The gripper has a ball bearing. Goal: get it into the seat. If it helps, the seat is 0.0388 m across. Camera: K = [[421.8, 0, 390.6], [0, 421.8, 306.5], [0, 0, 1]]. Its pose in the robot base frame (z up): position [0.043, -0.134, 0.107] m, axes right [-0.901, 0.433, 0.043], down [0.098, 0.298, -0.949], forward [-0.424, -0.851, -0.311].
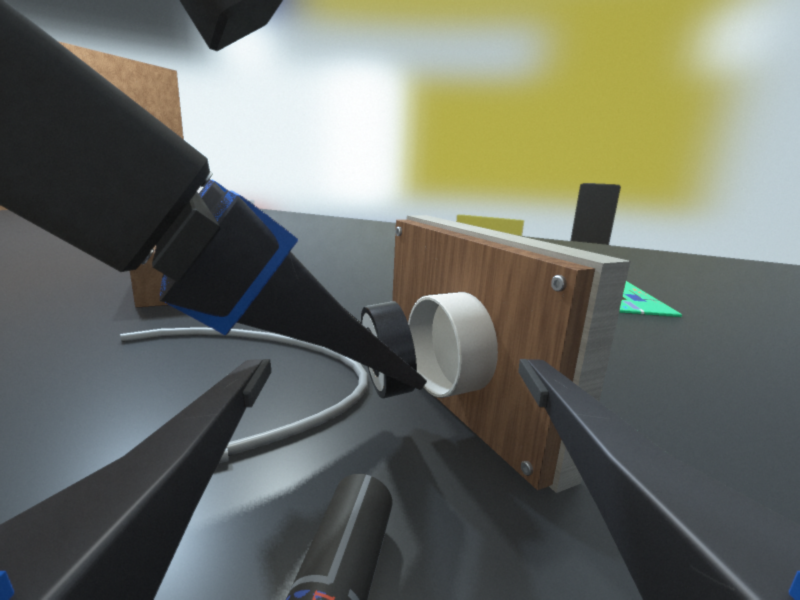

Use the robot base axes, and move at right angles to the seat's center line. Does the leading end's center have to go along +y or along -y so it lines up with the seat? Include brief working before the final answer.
Move down in the image ≈ 2.1 mm, along [0.00, 0.45, -0.89]
Move farther from the camera ≈ -8.4 mm, along [0.00, -0.89, -0.45]
y: 2.1 × 0.45 + -8.4 × -0.89 = 8.4 mm
=> +y

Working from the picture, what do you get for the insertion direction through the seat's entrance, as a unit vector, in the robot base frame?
[-1.00, 0.00, 0.00]

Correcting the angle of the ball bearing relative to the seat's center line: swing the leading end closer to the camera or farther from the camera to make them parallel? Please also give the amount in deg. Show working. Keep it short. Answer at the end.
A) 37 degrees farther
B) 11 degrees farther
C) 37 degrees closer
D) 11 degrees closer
If it were straight, the ball bearing would be seen about 64° from end-on
It's seen about 75° from end-on
Its tail end leans 75 - 64 = 11° farther from the camera, so its leading end points closer to the camera
=> B

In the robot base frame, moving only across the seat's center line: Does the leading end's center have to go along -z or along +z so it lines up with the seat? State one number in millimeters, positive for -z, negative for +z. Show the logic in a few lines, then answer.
Move down in the image ≈ 2.1 mm, along [0.00, 0.45, -0.89]
Move farther from the camera ≈ -8.4 mm, along [0.00, -0.89, -0.45]
z: 2.1 × -0.89 + -8.4 × -0.45 = 1.9 mm
=> -1.9

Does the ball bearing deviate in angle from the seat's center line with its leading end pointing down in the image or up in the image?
up

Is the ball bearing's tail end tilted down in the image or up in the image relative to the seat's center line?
down

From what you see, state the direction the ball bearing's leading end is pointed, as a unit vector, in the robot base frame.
[-0.98, 0.15, 0.13]

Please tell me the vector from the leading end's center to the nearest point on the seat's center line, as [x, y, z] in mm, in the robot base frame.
[0.0, 8.4, 1.9]

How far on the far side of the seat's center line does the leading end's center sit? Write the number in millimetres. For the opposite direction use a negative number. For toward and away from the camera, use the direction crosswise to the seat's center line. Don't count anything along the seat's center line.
8.4

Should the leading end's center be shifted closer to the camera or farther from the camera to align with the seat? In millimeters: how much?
8.4 mm closer

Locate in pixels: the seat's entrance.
(430, 346)

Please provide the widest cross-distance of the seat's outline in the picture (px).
96

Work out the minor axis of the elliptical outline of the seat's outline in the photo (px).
47

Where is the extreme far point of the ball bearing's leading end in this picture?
(390, 347)

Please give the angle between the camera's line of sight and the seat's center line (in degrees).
60

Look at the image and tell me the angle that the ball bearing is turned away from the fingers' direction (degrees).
47

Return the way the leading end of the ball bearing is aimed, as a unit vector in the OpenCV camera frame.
[0.95, -0.17, 0.25]

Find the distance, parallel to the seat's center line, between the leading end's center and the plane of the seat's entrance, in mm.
9.3 mm

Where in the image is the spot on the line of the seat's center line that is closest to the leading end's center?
(410, 350)

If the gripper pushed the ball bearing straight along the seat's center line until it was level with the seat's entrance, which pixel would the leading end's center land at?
(420, 343)
